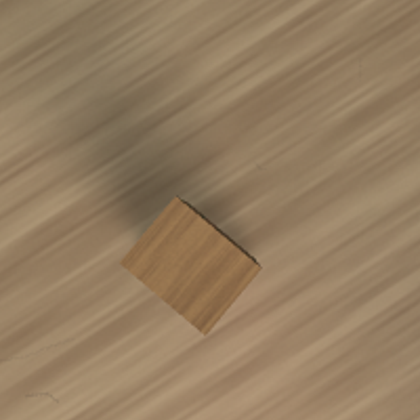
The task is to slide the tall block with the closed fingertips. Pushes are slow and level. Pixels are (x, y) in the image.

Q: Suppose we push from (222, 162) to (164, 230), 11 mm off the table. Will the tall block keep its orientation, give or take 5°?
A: No.
